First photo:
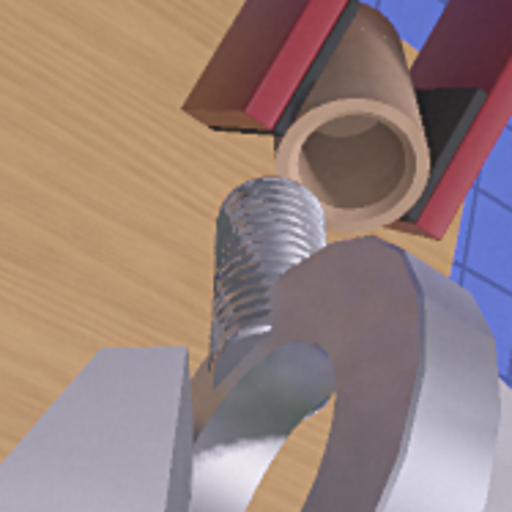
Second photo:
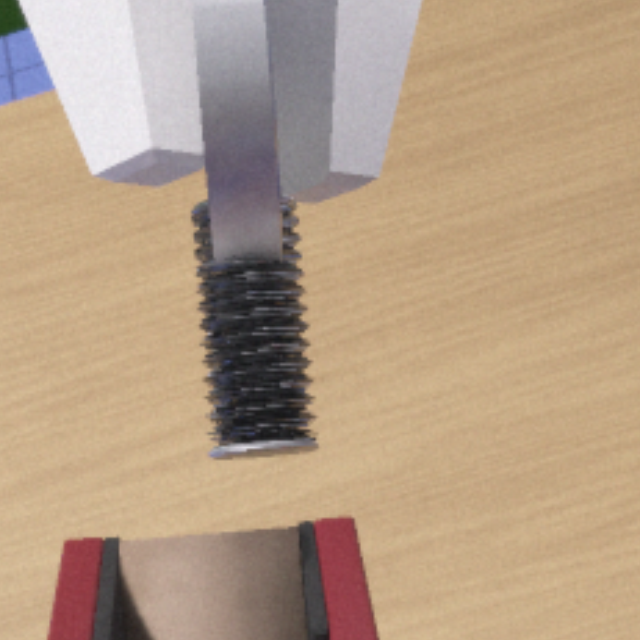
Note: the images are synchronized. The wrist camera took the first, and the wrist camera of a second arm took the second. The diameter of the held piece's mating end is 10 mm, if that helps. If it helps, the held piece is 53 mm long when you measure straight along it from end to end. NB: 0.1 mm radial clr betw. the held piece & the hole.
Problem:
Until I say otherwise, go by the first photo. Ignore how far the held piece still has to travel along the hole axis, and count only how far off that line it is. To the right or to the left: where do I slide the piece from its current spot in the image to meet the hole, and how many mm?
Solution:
To the right, 7.9 mm
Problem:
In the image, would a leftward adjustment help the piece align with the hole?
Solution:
No
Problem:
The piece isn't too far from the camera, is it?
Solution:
Yes, it is.
